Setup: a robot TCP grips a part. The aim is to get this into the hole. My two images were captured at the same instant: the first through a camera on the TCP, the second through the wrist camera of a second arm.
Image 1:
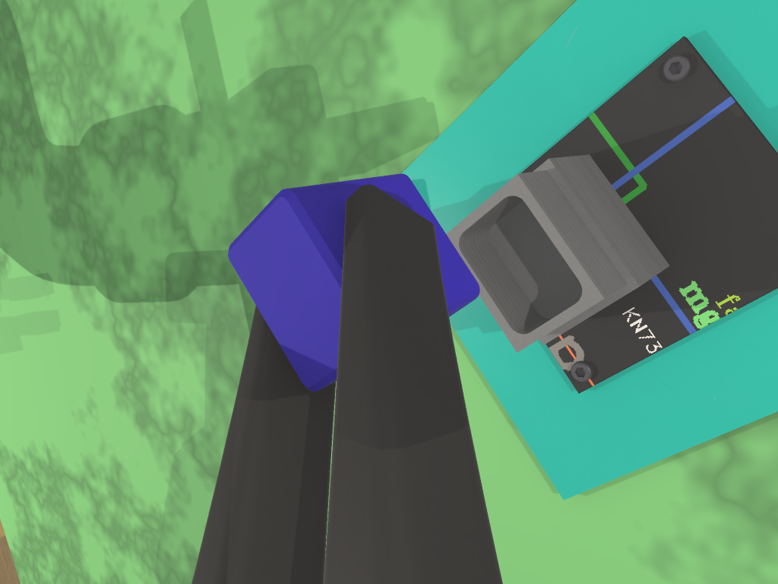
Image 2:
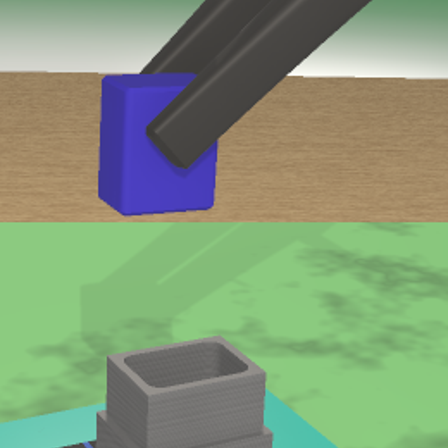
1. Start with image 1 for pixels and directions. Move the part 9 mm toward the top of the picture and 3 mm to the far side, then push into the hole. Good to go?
Not yet. That move goes the wrong way. Shift the part 9 mm toward the bottom of the picture and 3 mm to the far side. Then push it straight in.
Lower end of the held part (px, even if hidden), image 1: (412, 256)
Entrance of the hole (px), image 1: (517, 266)
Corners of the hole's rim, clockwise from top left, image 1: (453, 240), (515, 188), (588, 295), (518, 339)
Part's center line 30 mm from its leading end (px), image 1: (300, 293)
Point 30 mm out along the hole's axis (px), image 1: (451, 291)
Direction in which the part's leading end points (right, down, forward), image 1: [0.55, -0.22, 0.80]
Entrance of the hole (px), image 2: (186, 363)
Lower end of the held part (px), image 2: (155, 204)
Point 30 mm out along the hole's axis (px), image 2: (189, 256)
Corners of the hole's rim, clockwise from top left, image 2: (118, 357), (216, 339), (253, 370), (152, 389)
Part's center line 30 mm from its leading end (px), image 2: (161, 85)
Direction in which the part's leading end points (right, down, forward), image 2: [-0.07, 0.94, 0.33]
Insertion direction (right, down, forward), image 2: [-0.05, 0.93, 0.36]
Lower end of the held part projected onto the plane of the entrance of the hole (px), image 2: (151, 360)
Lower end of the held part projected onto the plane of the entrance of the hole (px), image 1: (516, 227)
